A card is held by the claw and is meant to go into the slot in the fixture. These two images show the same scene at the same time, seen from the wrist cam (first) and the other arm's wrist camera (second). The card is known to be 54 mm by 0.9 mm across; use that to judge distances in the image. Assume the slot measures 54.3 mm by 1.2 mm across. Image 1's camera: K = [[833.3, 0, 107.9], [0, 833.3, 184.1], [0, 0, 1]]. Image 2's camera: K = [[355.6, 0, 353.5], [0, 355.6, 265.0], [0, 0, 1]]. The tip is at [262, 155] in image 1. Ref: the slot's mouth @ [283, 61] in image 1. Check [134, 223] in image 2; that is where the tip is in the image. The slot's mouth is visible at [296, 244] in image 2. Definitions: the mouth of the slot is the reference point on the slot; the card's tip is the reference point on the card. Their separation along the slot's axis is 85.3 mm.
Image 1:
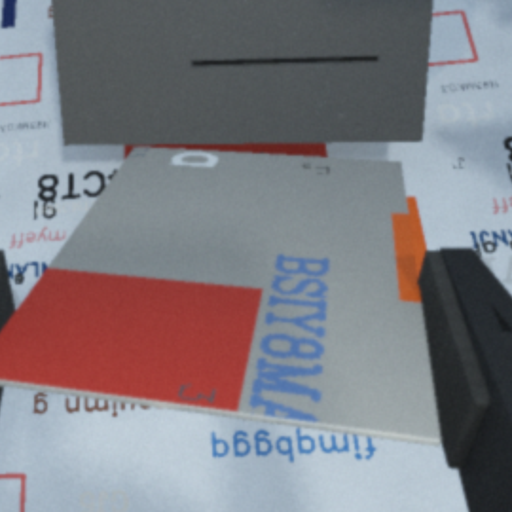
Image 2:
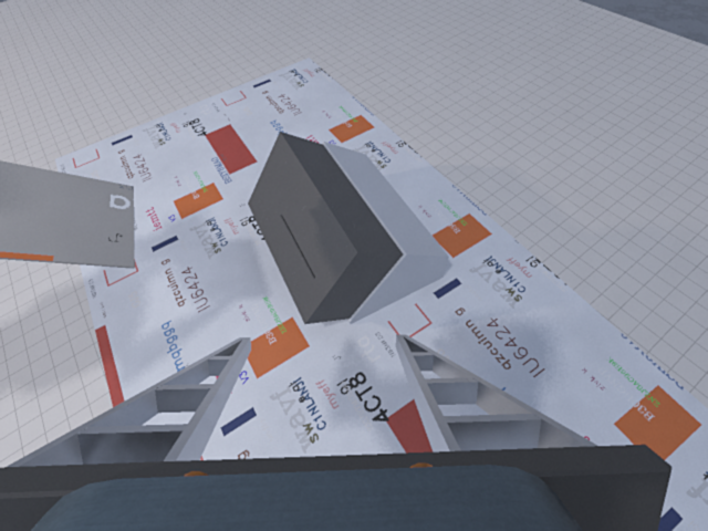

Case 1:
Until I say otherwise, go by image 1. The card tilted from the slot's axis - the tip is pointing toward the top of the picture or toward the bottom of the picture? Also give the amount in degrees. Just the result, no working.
Up, 1°
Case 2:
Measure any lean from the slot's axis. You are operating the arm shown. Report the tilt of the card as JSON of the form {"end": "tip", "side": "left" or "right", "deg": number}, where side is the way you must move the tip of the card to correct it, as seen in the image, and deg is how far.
{"end": "tip", "side": "left", "deg": 7}
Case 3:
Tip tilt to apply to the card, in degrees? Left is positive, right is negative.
+7°
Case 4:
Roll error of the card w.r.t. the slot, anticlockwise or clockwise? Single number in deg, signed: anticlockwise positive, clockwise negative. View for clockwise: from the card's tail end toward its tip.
-2
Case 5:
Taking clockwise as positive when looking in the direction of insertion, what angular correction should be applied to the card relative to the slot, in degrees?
-2°
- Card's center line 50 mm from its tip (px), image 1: [229, 265]
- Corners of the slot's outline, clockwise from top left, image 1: [195, 61], [374, 56], [373, 60], [195, 65]
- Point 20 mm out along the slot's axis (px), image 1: [286, 77]
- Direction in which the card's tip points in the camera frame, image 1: [0.26, -0.37, 0.89]
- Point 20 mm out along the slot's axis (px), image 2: [267, 242]
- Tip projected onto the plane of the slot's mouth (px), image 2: [291, 235]
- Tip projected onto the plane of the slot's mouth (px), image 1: [257, 61]
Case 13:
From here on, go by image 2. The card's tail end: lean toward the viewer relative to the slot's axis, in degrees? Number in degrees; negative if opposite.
-5
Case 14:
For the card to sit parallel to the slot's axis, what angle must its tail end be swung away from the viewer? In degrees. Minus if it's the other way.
-5
